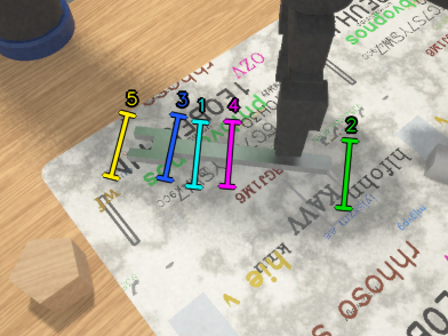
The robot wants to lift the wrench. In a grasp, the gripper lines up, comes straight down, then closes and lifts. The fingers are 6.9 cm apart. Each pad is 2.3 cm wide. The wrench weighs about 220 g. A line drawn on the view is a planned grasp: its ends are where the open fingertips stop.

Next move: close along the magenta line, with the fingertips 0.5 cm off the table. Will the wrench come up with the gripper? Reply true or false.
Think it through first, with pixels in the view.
Open fingertips: (227, 186) and (232, 121)
Way in: clear.
The fingers overlap it by 0.4 cm from their tips.
Width at the pads: 1.5 cm
Once gripped, the pads press on it head-on.
Weight: about 220 g
Center of mass: (220, 153), 0.8 cm horizontally from the middle of where it's gripped
The pads can hold that.
Answer: true
